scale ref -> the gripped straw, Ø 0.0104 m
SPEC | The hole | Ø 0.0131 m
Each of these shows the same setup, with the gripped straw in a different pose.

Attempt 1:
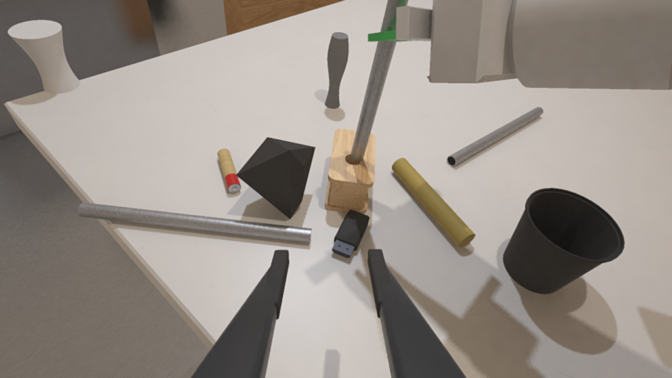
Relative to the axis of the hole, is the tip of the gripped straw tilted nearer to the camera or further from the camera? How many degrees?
5 degrees further

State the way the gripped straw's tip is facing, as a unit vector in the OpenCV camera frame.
[-0.13, 0.61, 0.78]

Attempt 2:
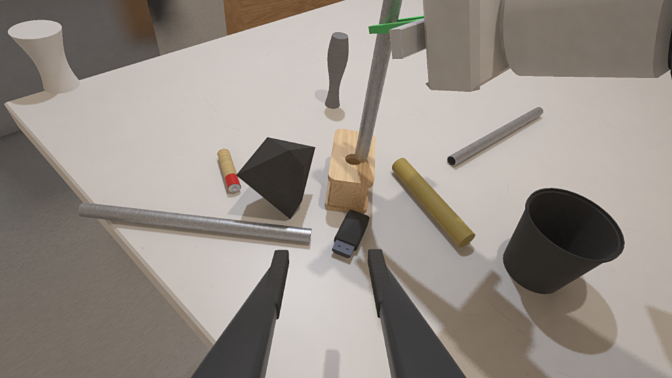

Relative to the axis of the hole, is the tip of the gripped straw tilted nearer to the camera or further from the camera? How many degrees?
0 degrees

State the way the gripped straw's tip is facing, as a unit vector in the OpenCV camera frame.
[-0.10, 0.69, 0.72]
